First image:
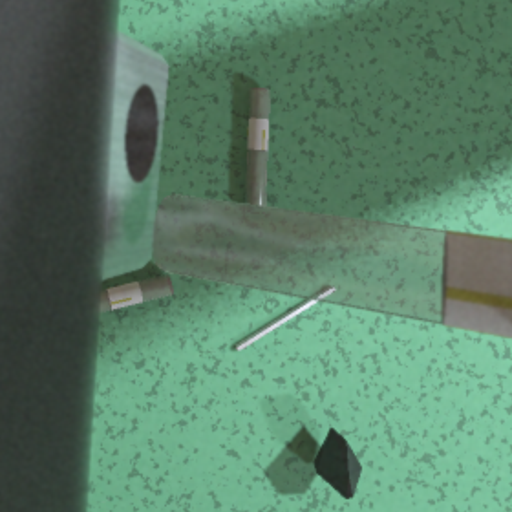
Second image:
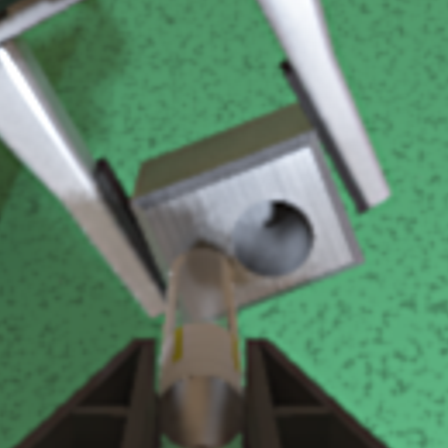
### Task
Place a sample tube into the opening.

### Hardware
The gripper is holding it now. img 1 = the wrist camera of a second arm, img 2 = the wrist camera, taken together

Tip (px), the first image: (163, 231)
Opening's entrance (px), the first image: (142, 133)
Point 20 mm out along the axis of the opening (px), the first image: (292, 147)
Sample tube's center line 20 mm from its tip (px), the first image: (321, 257)
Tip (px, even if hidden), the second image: (201, 275)
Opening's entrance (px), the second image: (273, 238)
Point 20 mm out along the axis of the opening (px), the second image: (282, 278)
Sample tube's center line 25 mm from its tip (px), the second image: (201, 334)
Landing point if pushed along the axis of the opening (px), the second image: (201, 267)
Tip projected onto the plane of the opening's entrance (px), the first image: (134, 226)
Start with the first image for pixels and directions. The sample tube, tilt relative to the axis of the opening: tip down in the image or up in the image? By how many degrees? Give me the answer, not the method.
0°
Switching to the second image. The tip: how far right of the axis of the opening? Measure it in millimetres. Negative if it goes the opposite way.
-12.5
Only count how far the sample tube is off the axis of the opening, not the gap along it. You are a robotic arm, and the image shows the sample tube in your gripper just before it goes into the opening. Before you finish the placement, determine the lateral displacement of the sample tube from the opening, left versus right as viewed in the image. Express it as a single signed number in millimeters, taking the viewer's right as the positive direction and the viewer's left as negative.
-12.5 mm
